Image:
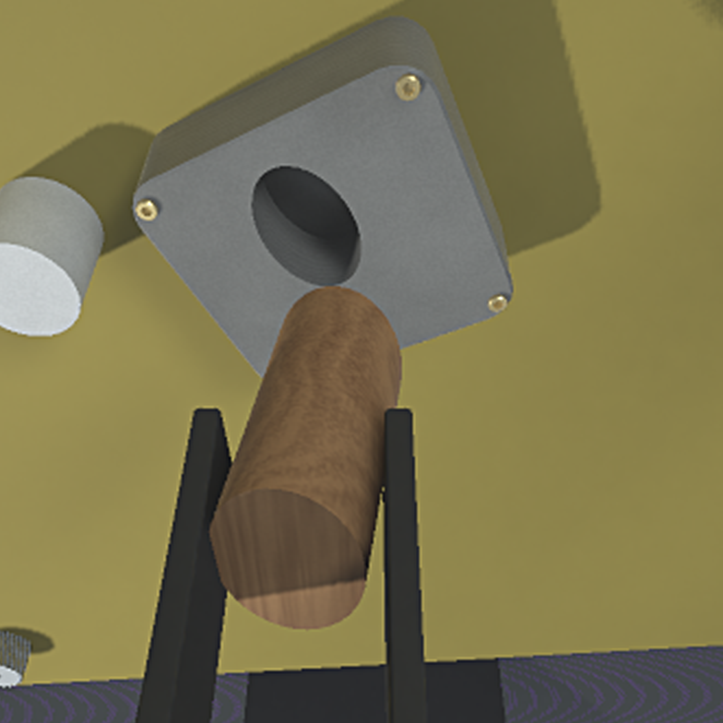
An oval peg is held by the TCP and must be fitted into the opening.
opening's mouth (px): (308, 230)
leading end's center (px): (339, 366)
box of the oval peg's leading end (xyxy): [277, 286, 402, 433]
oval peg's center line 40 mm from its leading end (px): (296, 532)
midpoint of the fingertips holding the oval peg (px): (307, 451)
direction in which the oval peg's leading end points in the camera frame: [0.14, -0.74, 0.65]
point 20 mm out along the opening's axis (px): (304, 281)
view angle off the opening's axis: 34.3°
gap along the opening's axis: 60 mm
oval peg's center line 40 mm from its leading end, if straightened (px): (334, 544)
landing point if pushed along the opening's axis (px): (344, 191)
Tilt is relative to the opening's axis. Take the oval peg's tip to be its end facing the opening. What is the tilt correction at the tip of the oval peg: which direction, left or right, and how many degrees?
Left, 8.7°
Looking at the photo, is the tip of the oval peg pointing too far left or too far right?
It's pointing too far right.
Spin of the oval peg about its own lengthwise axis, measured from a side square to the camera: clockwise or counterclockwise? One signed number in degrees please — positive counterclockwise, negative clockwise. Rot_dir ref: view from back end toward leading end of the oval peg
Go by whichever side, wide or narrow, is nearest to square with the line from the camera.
12.5
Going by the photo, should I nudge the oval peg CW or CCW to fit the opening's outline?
Nudge it 25.0° CCW.
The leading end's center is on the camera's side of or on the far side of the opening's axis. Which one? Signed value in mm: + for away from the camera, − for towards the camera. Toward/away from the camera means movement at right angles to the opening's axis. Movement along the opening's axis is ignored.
-11
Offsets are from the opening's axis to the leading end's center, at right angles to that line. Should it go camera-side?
No.
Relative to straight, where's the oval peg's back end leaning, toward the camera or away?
It's leaning toward the camera.
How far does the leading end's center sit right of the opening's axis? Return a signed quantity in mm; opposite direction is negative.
8
